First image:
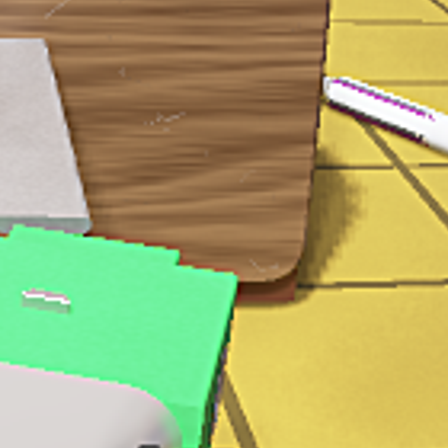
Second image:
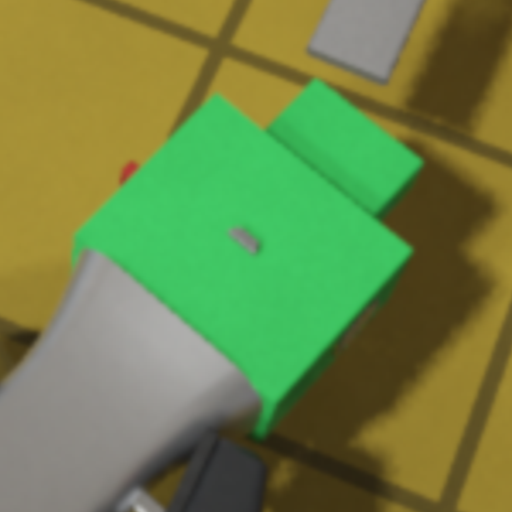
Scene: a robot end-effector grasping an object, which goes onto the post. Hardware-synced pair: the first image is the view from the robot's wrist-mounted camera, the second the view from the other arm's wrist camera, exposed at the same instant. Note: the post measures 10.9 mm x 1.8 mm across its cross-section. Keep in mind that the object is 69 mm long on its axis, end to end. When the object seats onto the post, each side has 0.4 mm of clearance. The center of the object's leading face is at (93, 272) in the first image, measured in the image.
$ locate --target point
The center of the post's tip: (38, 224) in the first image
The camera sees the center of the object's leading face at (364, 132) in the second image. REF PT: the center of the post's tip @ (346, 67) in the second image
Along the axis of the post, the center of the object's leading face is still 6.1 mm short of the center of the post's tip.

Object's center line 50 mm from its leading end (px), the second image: (89, 422)
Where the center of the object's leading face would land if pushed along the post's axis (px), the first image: (87, 247)
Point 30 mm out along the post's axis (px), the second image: (250, 268)

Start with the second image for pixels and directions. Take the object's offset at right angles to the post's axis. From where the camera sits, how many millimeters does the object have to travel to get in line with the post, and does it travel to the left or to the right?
5.4 mm, to the left
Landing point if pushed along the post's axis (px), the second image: (382, 93)

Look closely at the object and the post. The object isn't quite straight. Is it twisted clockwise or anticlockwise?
clockwise

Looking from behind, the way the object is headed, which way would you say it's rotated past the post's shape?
Clockwise.

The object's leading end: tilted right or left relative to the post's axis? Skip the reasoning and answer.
Right

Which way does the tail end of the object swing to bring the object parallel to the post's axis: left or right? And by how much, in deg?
Right, 17°
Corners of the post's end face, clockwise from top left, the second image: (307, 46), (387, 80), (385, 87), (305, 54)

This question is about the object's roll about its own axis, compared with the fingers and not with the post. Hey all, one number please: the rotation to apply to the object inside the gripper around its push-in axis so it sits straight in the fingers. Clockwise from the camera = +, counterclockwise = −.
-2°
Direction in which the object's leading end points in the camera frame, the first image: [0.26, -0.24, 0.94]
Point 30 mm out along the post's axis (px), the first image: (61, 363)
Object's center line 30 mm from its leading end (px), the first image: (23, 417)

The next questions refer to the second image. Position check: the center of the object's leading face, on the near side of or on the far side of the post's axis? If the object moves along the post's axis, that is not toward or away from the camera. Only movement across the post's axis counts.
Far side

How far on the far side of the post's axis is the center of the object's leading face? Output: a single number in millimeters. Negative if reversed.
2.1

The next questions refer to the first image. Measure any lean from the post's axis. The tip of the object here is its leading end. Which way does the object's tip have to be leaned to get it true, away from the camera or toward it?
Toward

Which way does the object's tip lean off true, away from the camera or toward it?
Away
